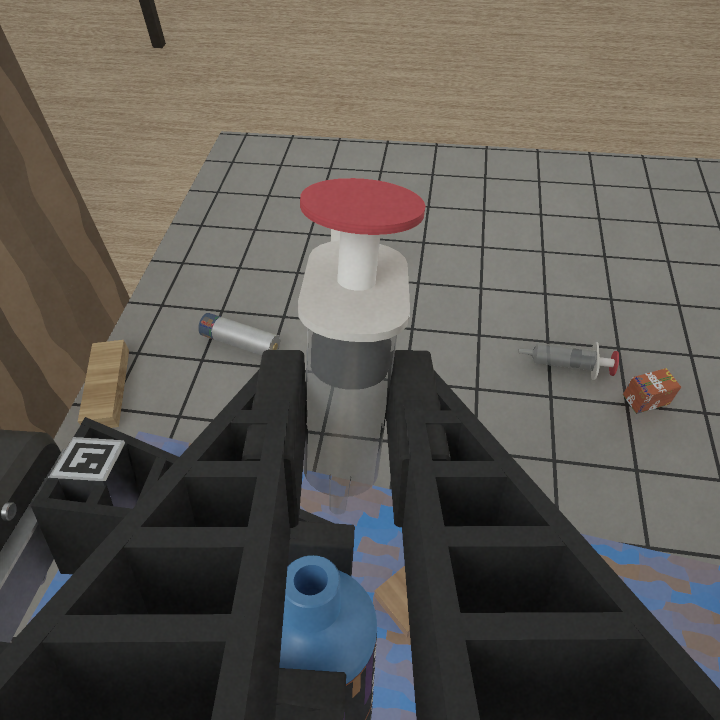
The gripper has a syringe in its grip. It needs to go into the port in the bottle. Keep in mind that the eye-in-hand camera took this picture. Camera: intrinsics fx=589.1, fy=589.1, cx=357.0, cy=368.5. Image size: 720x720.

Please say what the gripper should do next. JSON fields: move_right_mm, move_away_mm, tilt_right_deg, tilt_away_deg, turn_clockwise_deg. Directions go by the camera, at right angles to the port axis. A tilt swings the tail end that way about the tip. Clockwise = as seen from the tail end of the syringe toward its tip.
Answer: {"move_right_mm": -7.3, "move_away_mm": -7.0, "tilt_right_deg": -4, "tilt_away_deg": 0, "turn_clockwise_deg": 0}
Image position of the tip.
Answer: [337, 508]
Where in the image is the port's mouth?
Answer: [310, 579]
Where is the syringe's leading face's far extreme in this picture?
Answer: [337, 501]
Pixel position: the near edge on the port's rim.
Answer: [311, 595]
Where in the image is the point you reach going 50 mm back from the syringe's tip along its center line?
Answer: [351, 335]
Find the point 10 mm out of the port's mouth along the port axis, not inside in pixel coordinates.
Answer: [309, 555]
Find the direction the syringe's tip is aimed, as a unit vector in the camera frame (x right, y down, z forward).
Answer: [-0.07, 0.80, 0.60]
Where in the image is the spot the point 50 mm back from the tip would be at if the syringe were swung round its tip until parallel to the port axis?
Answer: [335, 336]
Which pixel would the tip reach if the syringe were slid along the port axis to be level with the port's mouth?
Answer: [338, 554]
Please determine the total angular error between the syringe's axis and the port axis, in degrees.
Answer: 4 deg
